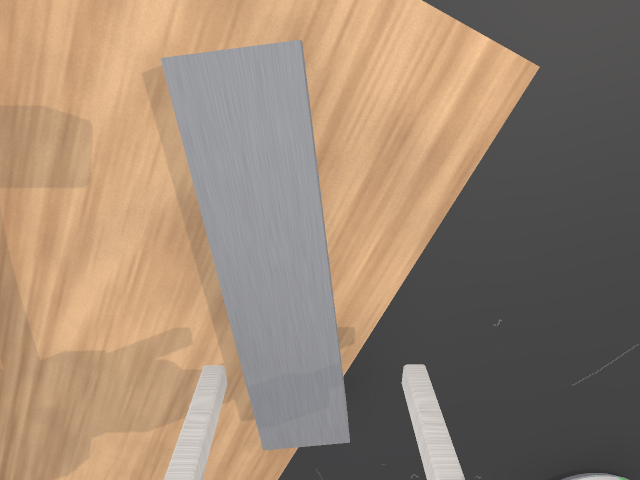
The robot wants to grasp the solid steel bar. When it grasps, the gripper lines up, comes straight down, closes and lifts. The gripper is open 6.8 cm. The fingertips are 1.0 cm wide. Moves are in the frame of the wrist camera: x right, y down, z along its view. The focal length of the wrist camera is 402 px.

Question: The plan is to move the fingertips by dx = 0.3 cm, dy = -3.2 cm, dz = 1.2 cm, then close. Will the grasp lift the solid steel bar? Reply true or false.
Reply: false

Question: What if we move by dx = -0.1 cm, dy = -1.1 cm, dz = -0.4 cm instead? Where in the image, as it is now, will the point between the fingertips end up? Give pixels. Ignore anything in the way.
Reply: (313, 348)

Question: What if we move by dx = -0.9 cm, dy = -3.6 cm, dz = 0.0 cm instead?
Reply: (292, 280)
